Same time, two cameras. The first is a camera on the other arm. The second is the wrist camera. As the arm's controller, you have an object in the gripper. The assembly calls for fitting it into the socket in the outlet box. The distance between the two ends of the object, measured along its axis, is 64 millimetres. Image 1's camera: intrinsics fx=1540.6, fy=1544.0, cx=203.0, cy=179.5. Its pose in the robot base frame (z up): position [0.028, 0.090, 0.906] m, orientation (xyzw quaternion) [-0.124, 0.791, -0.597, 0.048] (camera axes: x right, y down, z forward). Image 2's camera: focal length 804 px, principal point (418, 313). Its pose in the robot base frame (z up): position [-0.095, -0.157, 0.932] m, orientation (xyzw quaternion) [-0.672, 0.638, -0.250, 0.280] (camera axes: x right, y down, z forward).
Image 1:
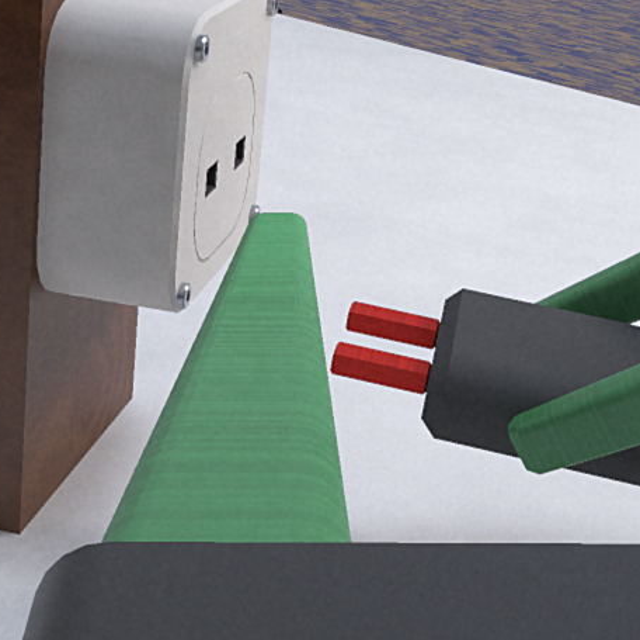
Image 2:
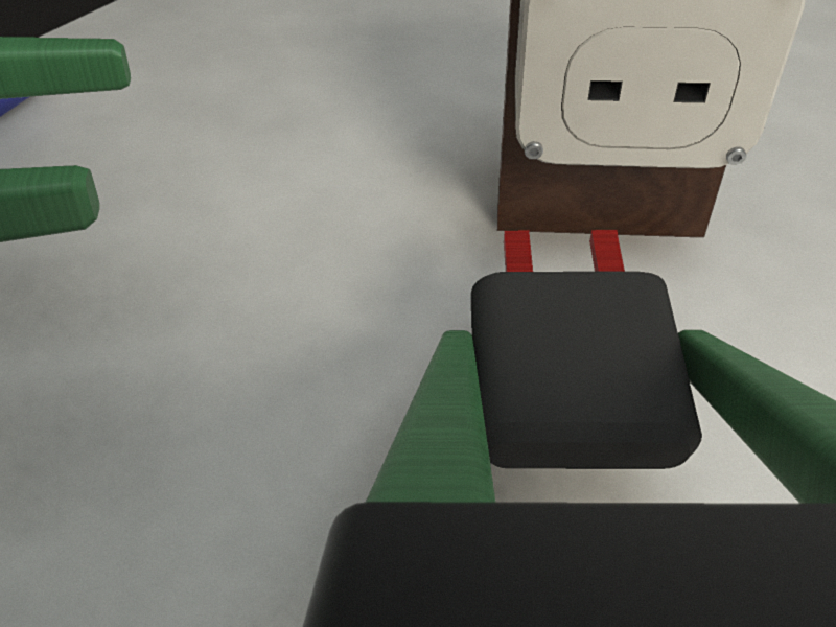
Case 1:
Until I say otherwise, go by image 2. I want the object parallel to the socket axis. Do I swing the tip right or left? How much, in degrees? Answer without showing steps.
right, 2 deg
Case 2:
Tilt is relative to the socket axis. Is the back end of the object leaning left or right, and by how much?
Right, 2°
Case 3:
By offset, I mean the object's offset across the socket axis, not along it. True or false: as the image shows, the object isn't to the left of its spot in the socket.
False
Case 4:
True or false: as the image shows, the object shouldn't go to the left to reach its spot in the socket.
True
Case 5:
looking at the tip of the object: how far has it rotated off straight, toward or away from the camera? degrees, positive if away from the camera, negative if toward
-5°
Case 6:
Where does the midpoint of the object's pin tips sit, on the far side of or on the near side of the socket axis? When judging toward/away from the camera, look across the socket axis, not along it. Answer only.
far side
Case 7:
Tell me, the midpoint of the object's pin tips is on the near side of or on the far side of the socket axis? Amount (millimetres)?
far side, 17.5 mm
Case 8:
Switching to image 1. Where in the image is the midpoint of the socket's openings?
(226, 165)
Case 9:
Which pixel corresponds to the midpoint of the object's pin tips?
(341, 335)
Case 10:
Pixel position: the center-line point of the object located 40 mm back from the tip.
(553, 382)
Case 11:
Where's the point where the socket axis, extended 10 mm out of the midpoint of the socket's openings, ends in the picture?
(274, 172)
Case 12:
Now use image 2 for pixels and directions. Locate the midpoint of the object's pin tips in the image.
(559, 234)
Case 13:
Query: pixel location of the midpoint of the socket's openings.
(648, 91)
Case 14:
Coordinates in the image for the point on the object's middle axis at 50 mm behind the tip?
(581, 399)
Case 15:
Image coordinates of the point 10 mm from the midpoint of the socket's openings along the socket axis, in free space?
(652, 112)
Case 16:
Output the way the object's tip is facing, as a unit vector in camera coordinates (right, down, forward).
[0.02, -0.77, 0.64]
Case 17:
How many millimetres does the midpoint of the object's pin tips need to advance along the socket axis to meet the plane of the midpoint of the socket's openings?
30.3 mm
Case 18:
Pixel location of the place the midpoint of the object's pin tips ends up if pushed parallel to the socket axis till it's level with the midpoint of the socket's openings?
(554, 164)
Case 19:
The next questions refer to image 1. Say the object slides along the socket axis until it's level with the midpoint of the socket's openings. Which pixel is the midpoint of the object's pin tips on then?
(187, 308)
